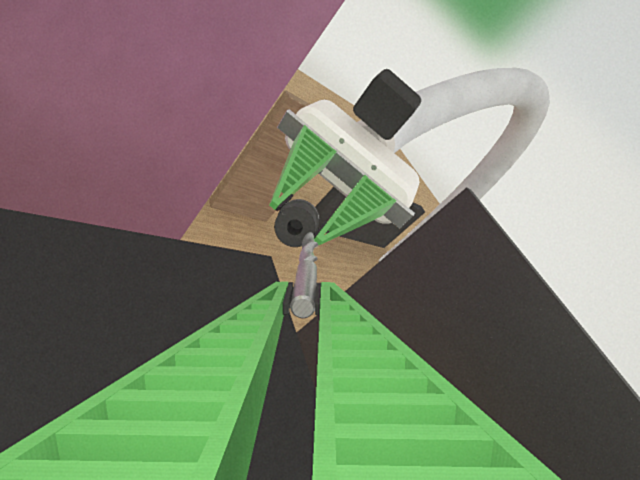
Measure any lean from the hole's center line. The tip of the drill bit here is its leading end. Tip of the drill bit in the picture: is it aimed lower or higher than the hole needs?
higher

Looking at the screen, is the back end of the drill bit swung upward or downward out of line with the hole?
downward

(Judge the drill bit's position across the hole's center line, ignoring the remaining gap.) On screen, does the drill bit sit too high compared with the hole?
No

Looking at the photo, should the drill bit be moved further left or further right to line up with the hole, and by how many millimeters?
Further left, 8.7 mm

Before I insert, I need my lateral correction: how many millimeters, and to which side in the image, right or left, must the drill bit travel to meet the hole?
8.7 mm, left

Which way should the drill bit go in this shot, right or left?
It should go left.
